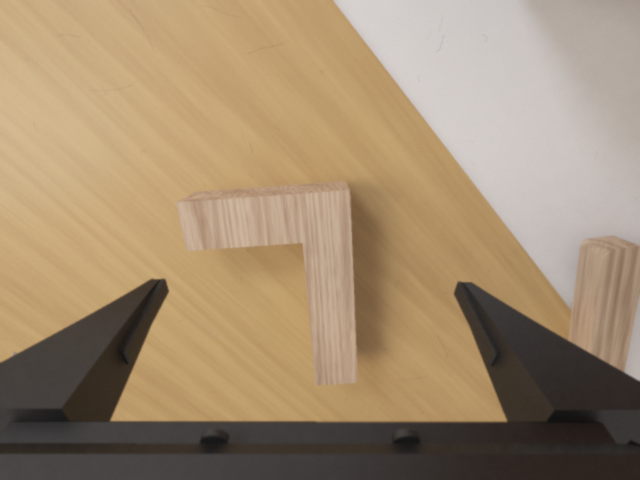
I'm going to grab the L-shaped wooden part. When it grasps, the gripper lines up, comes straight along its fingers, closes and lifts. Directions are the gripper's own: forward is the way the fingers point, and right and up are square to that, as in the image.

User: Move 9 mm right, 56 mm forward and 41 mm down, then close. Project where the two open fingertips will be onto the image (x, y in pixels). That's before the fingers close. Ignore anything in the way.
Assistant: (242, 273) and (417, 275)

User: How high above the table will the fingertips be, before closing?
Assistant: 19 mm

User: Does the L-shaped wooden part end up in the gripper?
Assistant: Yes

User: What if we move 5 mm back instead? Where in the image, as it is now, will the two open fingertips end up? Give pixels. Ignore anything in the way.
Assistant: (161, 295) and (460, 298)

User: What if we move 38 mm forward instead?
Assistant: (201, 222) and (424, 225)

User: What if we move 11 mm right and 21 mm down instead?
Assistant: (213, 330) and (471, 332)

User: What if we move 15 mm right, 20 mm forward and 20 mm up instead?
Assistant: (223, 199) and (494, 203)

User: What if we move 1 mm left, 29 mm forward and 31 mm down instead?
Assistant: (206, 295) and (414, 297)

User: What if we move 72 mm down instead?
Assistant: (205, 411) and (415, 411)

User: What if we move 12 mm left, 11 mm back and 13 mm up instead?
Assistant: (97, 274) and (436, 277)
